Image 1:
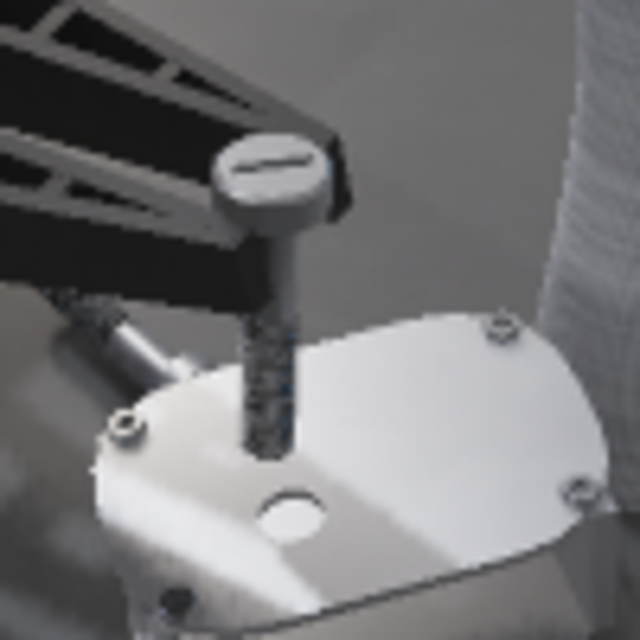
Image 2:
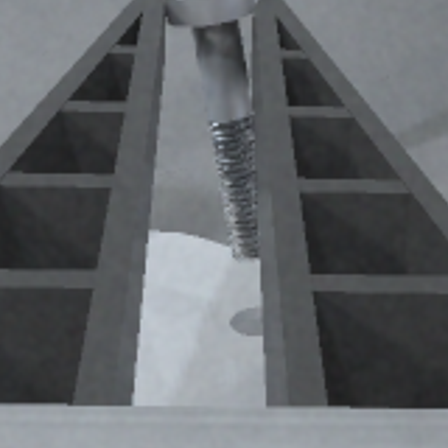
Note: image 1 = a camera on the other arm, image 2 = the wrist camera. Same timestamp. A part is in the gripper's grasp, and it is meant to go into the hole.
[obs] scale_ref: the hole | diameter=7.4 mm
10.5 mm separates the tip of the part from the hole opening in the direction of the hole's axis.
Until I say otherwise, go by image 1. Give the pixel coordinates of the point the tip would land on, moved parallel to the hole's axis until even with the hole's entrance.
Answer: (279, 509)

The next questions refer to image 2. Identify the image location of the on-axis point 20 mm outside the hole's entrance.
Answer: (251, 178)

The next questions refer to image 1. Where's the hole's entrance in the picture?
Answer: (290, 514)

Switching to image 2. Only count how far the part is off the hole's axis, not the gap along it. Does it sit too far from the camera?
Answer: No.

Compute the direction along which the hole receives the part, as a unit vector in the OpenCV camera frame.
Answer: [0.04, 0.96, 0.27]

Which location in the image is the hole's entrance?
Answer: (258, 321)

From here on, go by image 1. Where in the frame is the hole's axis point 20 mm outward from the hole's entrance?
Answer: (269, 383)

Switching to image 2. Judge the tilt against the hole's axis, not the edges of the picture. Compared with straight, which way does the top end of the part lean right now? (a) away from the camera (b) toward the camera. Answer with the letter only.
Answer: a

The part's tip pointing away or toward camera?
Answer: toward

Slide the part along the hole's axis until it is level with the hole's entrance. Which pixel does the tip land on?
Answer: (258, 327)

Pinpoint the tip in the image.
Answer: (255, 252)

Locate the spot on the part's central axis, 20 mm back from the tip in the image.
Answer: (228, 102)

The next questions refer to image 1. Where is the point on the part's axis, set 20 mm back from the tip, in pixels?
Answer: (269, 294)

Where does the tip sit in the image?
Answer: (268, 443)
